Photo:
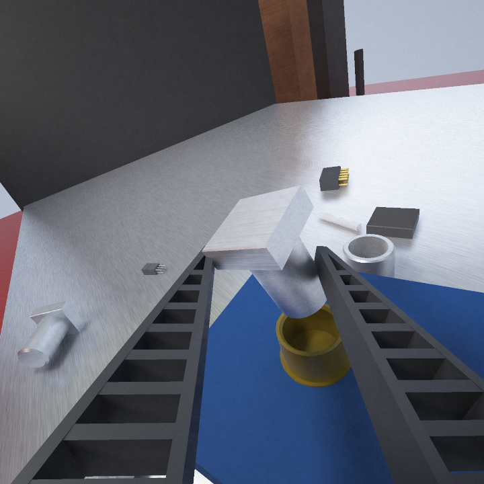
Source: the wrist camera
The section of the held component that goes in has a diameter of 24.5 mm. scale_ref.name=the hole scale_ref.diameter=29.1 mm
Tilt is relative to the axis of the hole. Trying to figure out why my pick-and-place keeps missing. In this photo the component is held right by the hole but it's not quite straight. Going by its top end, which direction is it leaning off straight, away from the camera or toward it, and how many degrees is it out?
Toward the camera, 2°

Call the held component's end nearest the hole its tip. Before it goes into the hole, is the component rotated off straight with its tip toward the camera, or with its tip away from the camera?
It's rotated with its tip away from the camera.

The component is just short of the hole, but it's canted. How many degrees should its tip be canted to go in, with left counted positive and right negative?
+16°

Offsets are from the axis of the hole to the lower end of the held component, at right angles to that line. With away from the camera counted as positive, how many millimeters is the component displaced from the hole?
-5.1 mm

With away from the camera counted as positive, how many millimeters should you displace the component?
5.1 mm
